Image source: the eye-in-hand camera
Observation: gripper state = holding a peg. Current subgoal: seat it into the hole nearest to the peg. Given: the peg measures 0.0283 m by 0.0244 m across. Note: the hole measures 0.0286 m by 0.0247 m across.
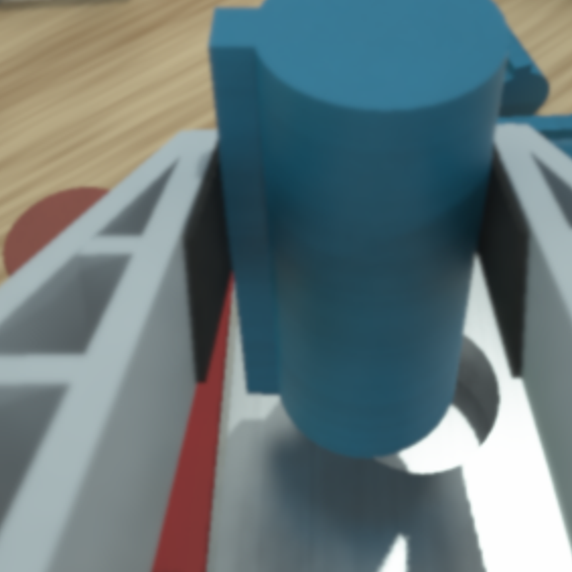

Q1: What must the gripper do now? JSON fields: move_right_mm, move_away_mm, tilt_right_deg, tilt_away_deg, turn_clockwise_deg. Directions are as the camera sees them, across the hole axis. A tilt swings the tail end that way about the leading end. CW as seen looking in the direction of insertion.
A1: {"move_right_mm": 7.4, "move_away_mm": 4.4, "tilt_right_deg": -1, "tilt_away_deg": -5, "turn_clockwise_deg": 0}
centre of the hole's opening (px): [417, 390]
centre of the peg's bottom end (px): [365, 374]
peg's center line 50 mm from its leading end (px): [377, 93]
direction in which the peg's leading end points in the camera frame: [-0.01, 0.75, 0.66]
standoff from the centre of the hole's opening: 0.0121 m
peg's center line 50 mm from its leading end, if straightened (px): [364, 120]
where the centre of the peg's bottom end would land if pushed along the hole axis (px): [366, 415]
